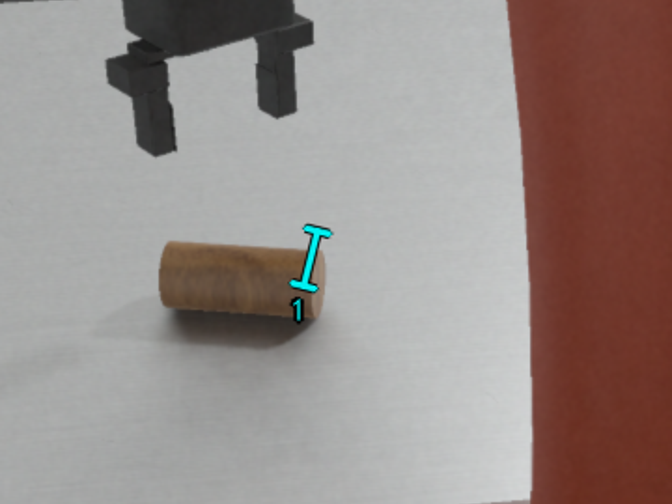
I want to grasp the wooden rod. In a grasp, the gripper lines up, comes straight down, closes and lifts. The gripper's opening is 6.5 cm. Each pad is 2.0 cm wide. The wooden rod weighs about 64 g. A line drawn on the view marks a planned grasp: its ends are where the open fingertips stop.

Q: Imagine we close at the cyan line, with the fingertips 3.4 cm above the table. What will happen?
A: It slips out of the fingers as they lift.
